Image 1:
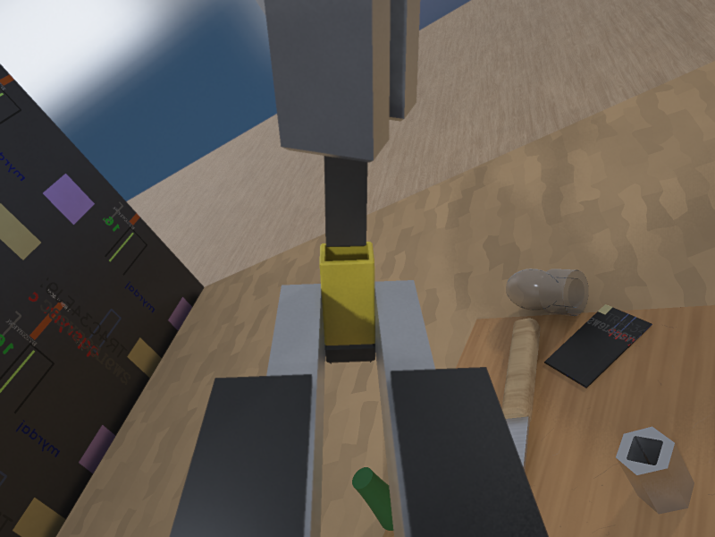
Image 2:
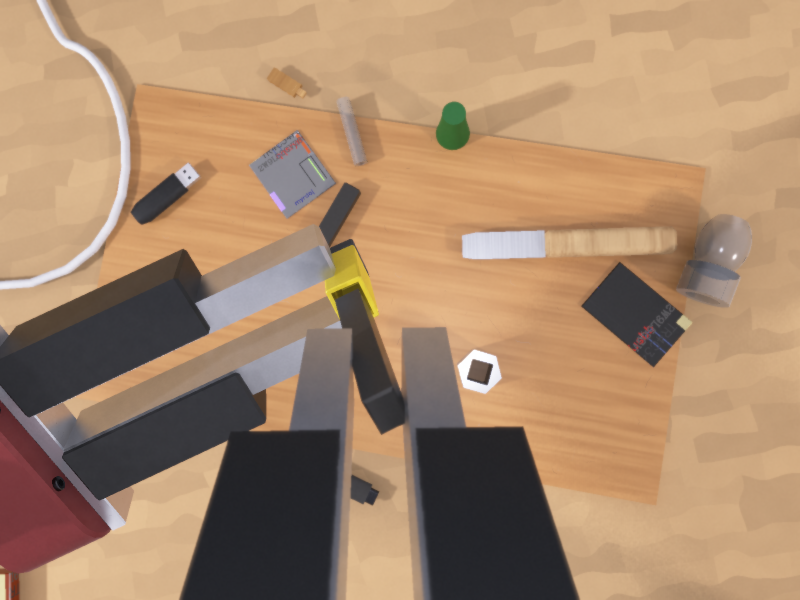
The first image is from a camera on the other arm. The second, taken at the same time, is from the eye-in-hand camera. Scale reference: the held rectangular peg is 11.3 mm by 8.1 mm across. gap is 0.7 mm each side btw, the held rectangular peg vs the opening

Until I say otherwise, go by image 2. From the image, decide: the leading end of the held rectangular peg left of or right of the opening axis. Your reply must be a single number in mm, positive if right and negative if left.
+0.2
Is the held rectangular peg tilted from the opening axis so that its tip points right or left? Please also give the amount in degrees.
left, 3 deg
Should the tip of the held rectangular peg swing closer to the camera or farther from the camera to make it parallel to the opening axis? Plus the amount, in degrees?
farther, 1 deg
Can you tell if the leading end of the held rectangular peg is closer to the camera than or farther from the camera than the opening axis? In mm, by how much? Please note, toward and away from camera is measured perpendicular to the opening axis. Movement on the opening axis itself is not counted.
closer, 0.3 mm
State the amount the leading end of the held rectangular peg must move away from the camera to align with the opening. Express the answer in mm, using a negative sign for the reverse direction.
+0.3
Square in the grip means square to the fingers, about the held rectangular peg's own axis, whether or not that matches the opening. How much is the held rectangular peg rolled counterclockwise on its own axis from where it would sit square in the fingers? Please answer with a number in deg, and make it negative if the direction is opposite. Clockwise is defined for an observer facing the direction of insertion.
+24
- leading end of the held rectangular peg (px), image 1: (345, 241)
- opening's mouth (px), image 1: (346, 252)
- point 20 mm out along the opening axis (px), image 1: (344, 188)
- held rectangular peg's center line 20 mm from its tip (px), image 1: (345, 174)
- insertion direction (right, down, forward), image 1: [0.02, 0.86, 0.51]
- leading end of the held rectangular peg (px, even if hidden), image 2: (354, 307)
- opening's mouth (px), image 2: (352, 303)
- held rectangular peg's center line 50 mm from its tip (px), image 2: (382, 395)
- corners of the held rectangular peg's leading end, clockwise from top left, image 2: (337, 299), (356, 290), (370, 315), (351, 324)
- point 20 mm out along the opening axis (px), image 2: (358, 332)
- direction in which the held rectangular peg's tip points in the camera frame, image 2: [-0.20, -0.42, 0.89]
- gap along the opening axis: 3.4 mm
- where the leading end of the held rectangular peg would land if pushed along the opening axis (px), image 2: (353, 302)
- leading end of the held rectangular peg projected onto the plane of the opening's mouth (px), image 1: (345, 251)
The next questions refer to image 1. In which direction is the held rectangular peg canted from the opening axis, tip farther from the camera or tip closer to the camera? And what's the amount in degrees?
closer, 3 deg
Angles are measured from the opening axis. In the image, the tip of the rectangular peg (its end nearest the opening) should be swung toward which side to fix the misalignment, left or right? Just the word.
right
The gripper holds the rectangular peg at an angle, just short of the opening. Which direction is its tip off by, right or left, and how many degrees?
Left, 2 degrees
